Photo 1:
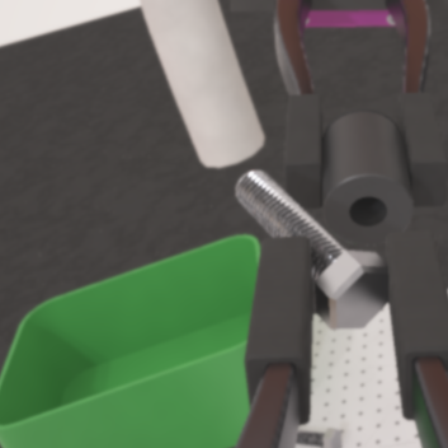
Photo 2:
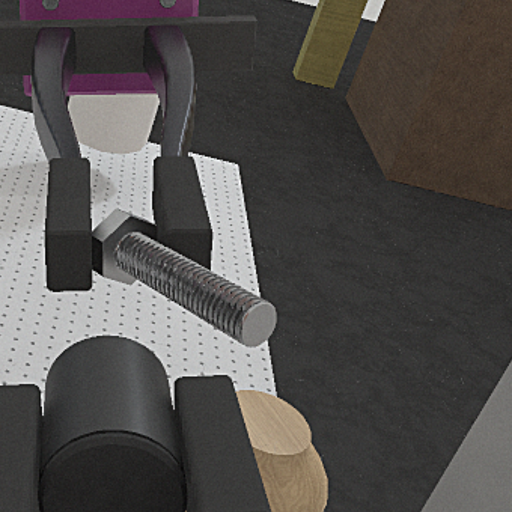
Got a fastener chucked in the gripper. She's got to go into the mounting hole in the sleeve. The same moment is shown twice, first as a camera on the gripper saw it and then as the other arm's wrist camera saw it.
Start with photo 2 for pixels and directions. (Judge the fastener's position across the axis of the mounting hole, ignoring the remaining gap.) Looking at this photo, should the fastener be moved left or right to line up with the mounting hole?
It should be moved left.
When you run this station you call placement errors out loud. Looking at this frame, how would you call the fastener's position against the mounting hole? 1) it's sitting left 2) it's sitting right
2
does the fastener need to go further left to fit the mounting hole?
yes
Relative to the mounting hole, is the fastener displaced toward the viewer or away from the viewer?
Toward the viewer
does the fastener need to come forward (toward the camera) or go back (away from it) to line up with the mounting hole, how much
back, 5 mm
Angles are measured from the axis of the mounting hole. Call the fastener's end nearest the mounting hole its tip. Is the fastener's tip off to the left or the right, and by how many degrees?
The right, 31°
